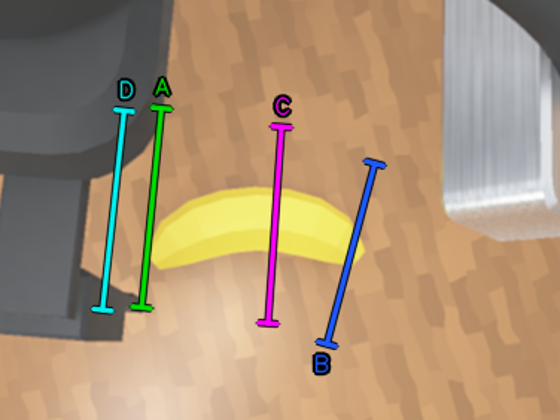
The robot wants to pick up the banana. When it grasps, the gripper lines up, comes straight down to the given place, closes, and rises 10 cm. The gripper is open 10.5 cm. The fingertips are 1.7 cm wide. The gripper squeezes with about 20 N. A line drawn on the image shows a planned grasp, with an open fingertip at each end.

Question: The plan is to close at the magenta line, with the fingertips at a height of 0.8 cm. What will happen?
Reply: It's held firmly, and lifts cleanly.
